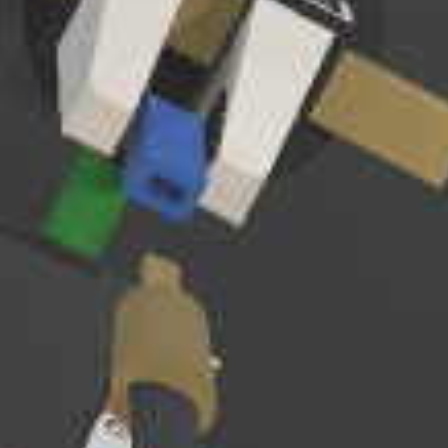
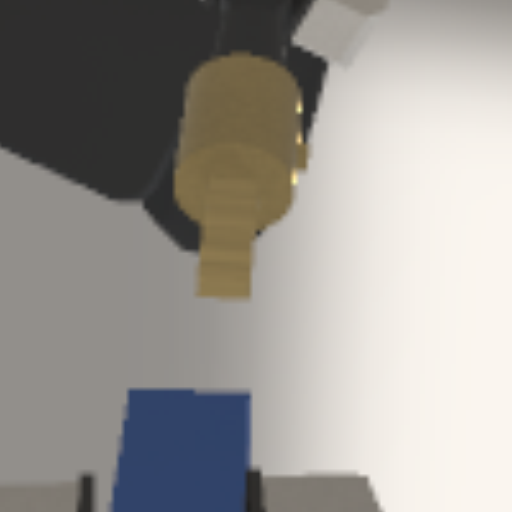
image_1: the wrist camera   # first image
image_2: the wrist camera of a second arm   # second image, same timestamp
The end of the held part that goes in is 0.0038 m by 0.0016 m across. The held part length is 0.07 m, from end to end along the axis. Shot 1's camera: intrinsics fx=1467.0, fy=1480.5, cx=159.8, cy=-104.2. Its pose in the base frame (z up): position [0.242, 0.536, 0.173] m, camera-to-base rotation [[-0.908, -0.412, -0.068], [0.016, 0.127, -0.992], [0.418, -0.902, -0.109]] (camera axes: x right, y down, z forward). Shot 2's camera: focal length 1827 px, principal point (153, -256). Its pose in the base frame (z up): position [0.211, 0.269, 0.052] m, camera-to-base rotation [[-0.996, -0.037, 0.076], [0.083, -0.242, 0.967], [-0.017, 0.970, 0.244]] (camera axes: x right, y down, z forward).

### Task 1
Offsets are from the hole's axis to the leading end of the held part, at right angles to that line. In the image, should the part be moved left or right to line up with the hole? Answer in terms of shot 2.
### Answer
Left
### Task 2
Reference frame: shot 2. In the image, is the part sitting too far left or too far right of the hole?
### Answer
Right
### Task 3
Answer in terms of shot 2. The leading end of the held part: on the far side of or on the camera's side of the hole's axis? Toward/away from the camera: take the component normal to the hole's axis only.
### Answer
Camera's side
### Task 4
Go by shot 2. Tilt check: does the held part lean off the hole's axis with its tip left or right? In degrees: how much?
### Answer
1° left
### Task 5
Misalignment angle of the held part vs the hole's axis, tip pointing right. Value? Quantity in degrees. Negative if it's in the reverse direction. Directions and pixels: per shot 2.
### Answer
-1
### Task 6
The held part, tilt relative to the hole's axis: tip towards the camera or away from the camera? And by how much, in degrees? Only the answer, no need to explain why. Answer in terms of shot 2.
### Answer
1° away
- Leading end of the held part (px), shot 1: (160, 264)
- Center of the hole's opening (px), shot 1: (165, 190)
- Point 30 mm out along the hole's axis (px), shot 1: (168, 304)
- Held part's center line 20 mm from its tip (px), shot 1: (162, 354)
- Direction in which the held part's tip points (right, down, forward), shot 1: [-0.01, -0.17, 0.98]
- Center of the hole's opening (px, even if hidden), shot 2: (190, 424)
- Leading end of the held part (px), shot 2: (222, 289)
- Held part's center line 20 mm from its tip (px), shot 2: (238, 146)
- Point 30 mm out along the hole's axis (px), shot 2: (214, 194)
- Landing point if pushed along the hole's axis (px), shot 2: (217, 357)
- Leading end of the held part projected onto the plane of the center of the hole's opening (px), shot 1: (159, 235)
